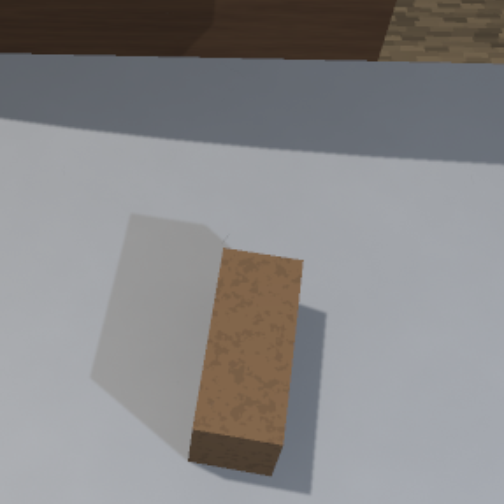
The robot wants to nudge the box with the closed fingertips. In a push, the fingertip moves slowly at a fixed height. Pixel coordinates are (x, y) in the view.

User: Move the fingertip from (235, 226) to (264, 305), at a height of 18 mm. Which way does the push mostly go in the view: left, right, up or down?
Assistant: down

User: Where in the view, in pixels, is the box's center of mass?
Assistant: (246, 359)

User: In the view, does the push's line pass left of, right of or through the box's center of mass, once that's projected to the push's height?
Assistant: Right of it

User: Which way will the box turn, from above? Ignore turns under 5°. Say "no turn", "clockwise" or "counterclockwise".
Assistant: clockwise
